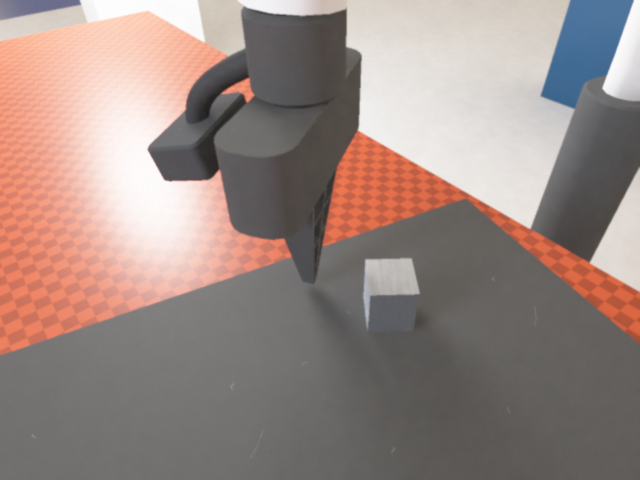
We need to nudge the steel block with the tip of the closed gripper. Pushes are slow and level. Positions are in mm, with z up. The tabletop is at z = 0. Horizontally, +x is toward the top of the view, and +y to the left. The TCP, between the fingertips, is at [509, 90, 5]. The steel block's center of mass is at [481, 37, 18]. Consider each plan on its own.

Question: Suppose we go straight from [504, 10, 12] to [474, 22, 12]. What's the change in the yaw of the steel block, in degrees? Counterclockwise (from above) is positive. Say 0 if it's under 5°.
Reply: -17

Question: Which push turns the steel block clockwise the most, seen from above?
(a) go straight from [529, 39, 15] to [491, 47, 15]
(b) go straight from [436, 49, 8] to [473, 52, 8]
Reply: (b)

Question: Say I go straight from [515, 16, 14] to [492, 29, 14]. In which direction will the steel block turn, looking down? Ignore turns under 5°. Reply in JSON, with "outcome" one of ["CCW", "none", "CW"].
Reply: {"outcome": "CW"}

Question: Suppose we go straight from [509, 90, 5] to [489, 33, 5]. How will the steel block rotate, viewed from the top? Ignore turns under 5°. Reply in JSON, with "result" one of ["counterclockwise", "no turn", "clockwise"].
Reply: {"result": "clockwise"}

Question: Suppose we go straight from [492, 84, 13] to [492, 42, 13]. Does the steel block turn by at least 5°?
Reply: Yes.

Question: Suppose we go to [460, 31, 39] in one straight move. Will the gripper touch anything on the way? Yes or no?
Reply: Yes

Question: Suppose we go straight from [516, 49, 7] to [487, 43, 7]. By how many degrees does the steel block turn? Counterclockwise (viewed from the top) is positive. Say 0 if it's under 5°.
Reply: 21

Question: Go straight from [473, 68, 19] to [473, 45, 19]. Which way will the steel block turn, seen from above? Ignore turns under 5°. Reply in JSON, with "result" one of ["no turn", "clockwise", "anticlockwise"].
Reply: {"result": "anticlockwise"}

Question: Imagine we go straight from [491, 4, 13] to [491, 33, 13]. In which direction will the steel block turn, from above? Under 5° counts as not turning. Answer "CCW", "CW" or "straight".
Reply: CCW

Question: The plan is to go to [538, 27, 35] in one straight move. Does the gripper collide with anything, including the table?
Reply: No.

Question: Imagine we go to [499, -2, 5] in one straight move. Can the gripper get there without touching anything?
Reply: No.

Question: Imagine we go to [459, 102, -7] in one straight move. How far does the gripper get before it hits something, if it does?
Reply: About 22 mm
